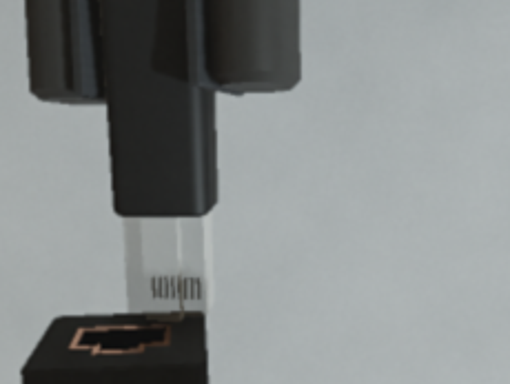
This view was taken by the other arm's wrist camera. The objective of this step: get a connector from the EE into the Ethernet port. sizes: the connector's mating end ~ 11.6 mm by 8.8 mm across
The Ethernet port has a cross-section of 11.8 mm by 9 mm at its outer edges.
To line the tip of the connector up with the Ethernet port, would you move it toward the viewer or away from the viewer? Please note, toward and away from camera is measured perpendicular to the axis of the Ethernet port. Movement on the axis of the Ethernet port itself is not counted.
toward
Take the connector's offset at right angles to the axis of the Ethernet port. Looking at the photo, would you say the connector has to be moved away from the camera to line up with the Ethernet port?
No
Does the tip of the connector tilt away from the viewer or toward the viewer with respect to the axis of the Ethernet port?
away
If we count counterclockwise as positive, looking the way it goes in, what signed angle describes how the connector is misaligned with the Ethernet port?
-11°
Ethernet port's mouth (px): x=122, y=336
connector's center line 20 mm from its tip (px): x=165, y=175
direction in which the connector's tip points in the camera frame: [0.03, 0.97, 0.23]
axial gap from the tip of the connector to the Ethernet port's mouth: 1.4 mm
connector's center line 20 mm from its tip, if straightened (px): x=166, y=174
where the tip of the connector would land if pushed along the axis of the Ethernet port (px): x=172, y=318
